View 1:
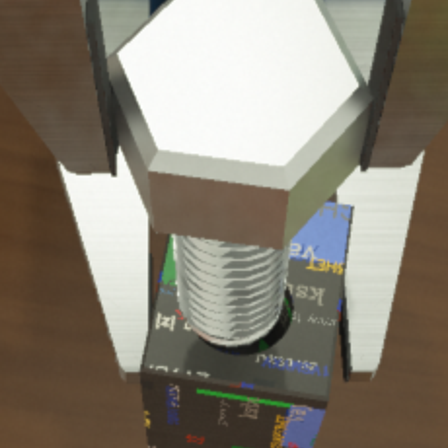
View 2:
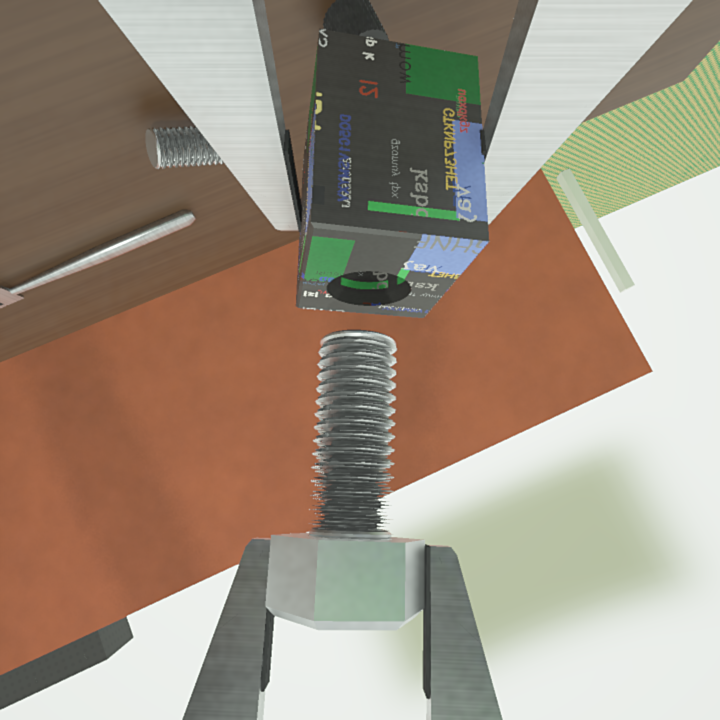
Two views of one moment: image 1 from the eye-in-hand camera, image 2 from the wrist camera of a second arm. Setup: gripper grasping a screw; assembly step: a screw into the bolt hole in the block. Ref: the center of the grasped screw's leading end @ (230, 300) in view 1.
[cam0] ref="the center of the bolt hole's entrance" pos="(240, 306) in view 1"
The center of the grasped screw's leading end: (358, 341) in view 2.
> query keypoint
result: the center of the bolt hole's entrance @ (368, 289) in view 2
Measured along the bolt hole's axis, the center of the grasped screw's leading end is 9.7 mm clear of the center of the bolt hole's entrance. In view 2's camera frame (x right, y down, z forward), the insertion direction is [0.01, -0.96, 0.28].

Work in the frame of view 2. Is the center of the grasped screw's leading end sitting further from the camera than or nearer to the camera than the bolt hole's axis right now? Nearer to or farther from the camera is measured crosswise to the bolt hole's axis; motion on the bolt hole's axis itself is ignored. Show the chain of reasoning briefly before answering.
View 2: tip at (358, 341), bolt hole at (368, 289)
View 1: tip at (230, 300), bolt hole at (240, 306)
Let g be the gap along the axis, d the offset away from view 2's camera, and s the offset to the right in view 2
s ≈ -2.1 mm
In view 2 it looks 10.5 mm out along the axis: 0.91 g + 0.4 d = 10.5
In view 1 it looks 0.8 mm out along the axis: 0.46 g - 0.88 d + 0.11 s = 0.8
Solving: g = 9.8 mm, d = 4.0 mm
So: further

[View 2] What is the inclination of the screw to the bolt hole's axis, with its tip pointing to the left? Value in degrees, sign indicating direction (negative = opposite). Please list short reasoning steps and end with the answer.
Tip at (358, 341)
50 mm back along its center line: (347, 608)
If it were straight, that would be at (353, 608)
The difference has a component of 6.9 px to the left
At about 5.61 px/mm, that's 6.9 / 5.61 = 1.2 mm
Its back end leans asin(1.2 / 50) = 1° that way, so its tip points to the right
So: -1

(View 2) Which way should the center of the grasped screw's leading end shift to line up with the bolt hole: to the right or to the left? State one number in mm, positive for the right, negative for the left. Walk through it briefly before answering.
Tip at (358, 341), bolt hole at (368, 289)
Gap along the axis ≈ 9.7 mm
Pushed straight in, it lands at (358, 297)
Its miss has a component of 10.0 px to the left
Scale that way ≈ 4.84 px/mm
Offset = 10.0 / 4.84 = 2.1 mm
So: 2.1
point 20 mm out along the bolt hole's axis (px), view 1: (247, 242)
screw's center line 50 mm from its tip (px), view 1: (237, 78)
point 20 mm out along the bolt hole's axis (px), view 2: (367, 385)
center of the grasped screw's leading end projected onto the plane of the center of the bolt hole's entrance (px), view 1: (228, 328)

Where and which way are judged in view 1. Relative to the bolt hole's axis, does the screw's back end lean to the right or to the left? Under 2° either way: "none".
none
